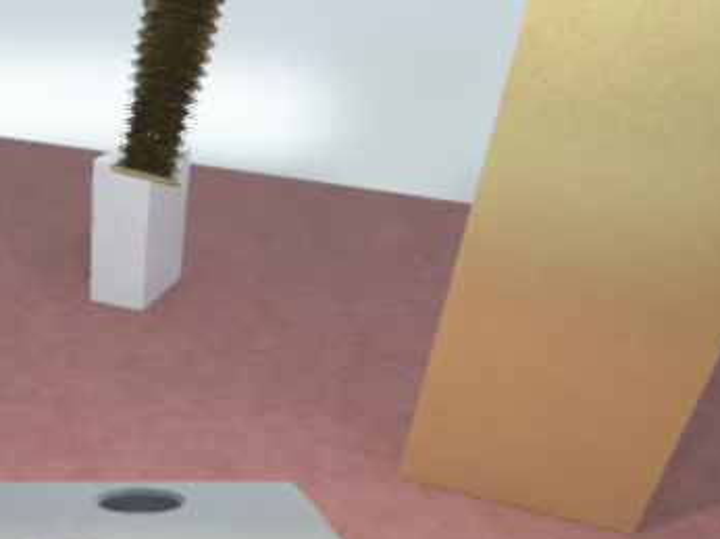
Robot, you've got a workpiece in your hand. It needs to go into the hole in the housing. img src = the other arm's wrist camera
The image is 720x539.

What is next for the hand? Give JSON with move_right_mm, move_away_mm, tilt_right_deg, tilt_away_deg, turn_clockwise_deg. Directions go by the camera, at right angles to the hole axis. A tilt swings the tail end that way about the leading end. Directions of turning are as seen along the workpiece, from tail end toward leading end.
{"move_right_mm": -0.3, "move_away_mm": -4.0, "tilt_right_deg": -13, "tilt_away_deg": 8, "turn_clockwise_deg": 0}
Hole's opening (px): (139, 500)
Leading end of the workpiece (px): (145, 178)
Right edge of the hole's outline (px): (181, 500)
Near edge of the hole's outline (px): (139, 511)
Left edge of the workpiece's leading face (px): (108, 169)
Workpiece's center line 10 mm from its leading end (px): (177, 33)
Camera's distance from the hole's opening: 6.6 cm
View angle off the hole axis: 74.4°
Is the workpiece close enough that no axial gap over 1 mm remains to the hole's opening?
No
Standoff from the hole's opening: 24.6 mm
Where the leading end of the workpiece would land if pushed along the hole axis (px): (143, 487)
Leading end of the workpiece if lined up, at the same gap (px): (140, 172)
